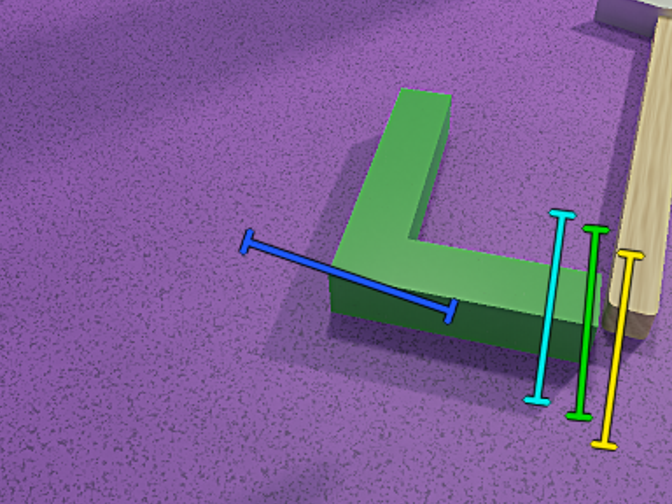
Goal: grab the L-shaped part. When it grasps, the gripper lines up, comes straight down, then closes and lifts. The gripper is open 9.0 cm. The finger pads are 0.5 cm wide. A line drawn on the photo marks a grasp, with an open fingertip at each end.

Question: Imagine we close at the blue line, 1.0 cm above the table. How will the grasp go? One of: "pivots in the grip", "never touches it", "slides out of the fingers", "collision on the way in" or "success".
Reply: collision on the way in
